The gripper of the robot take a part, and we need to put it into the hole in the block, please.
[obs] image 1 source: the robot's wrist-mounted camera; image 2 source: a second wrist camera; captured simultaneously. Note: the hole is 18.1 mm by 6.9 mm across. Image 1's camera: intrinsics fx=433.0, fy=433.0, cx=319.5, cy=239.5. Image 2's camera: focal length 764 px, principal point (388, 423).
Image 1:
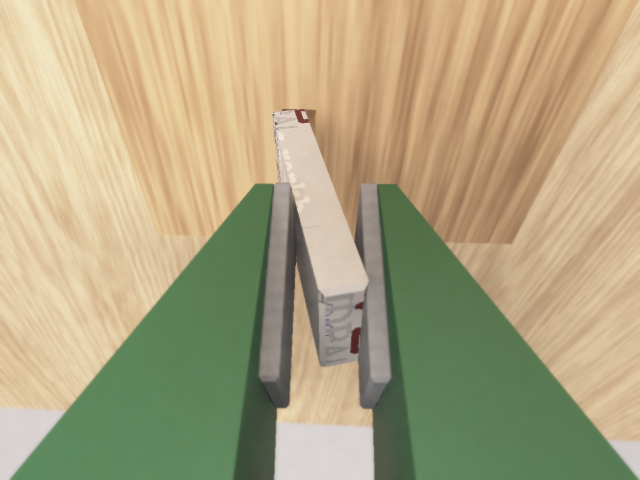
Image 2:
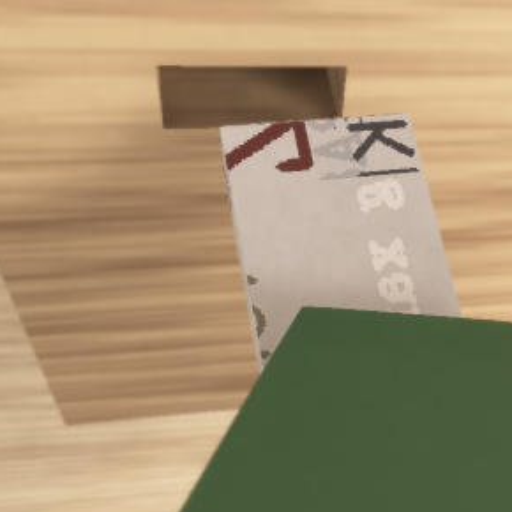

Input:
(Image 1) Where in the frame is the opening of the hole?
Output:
(299, 146)
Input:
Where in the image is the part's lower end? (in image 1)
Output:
(290, 148)
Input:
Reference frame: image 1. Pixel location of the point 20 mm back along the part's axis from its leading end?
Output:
(308, 213)
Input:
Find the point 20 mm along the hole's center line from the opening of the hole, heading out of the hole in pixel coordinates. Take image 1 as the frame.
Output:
(294, 208)
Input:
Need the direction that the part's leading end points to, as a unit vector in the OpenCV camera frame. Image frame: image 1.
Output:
[-0.20, -0.68, 0.70]
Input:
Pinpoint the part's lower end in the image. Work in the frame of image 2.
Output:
(313, 136)
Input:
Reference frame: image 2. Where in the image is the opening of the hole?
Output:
(254, 98)
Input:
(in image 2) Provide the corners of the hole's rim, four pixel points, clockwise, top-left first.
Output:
(154, 65), (347, 66), (341, 126), (163, 129)
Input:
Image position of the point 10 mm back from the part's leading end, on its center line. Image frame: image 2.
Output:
(333, 228)
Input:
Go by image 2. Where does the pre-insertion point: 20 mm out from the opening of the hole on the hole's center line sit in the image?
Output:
(280, 247)
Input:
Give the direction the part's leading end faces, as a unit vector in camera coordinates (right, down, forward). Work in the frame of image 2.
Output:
[-0.21, -0.93, 0.29]
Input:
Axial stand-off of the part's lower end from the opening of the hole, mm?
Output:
8 mm
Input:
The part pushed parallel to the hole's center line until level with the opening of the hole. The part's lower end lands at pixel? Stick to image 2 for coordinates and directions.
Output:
(301, 85)
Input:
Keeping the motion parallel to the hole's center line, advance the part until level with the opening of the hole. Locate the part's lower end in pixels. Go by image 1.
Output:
(292, 127)
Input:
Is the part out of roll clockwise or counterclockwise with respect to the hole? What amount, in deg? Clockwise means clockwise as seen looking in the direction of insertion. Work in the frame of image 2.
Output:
1.9 deg counterclockwise
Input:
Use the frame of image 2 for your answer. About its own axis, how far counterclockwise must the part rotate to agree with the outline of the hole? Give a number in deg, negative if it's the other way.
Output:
-1.9
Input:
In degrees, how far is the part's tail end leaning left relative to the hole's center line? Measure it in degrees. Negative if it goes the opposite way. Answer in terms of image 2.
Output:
-0.5
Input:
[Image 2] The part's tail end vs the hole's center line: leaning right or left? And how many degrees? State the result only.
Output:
0.5 deg right
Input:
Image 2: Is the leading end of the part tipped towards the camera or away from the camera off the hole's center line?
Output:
Towards
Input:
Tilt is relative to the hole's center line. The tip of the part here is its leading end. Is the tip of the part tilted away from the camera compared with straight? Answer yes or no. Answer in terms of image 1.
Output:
yes
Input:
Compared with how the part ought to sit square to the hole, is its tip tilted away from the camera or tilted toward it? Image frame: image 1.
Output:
Away from the camera
